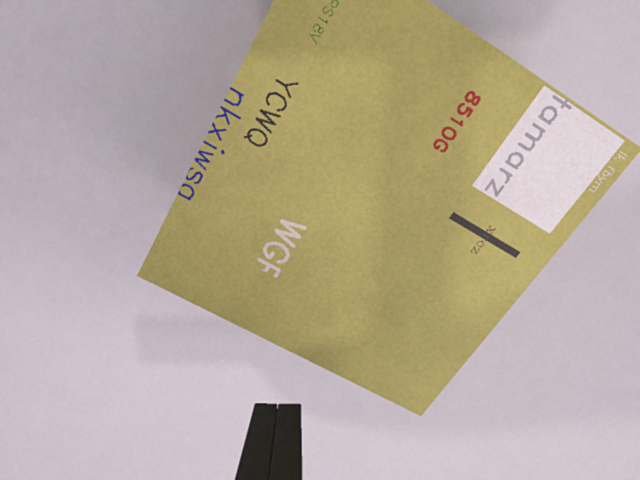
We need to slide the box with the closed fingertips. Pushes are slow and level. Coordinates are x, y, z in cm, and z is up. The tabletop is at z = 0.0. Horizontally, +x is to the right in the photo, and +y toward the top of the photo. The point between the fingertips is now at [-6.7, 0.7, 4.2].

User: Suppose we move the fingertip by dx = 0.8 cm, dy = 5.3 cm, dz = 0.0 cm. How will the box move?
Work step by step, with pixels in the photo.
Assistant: The push goes from [278, 424] to [302, 248].
In the photo, it goes mostly up.
The center of mass is at [365, 184]. Projected to the push's height, it's at [371, 200].
The push's line passes left of the center of mass.
Pushing up, left of the center of mass, turns it clockwise.
Answer: It slides, and turns clockwise by about 10° (seen from above).

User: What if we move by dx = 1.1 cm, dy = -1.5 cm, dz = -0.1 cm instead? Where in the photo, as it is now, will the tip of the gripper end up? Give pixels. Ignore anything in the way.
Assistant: [318, 462]

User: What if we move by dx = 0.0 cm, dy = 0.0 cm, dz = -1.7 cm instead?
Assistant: [282, 384]

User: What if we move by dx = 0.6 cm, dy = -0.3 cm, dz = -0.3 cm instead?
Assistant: [300, 424]
